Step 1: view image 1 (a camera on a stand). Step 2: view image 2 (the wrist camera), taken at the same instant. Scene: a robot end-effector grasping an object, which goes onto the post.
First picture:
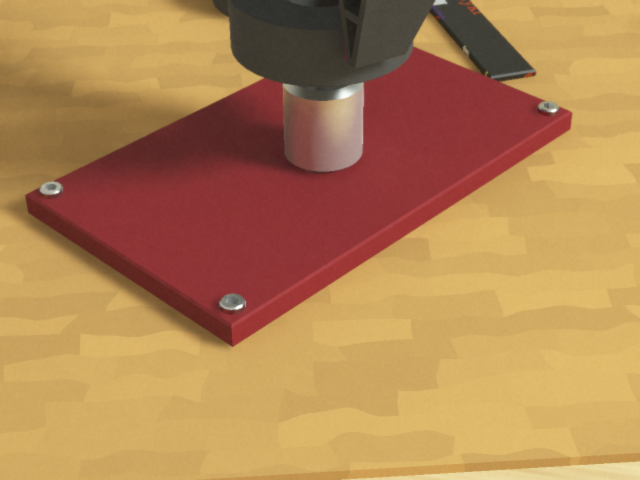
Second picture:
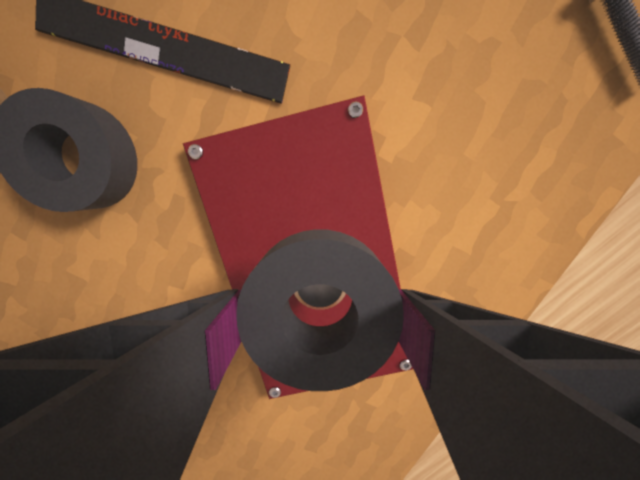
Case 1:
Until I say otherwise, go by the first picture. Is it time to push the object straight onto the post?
Yes. It's lined up and straight, so push it straight on.
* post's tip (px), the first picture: [322, 74]
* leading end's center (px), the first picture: [322, 43]
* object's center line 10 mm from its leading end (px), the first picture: [321, 10]
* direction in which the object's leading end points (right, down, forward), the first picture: [0.01, 0.81, 0.58]
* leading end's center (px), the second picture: [320, 297]
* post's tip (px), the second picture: [320, 286]
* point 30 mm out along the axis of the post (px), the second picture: [320, 325]
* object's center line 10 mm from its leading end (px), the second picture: [320, 310]
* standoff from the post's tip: 10.0 mm
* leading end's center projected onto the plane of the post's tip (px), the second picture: [320, 286]
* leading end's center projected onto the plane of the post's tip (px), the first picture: [322, 74]
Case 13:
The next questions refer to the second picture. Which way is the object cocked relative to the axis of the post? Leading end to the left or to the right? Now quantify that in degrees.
0 degrees
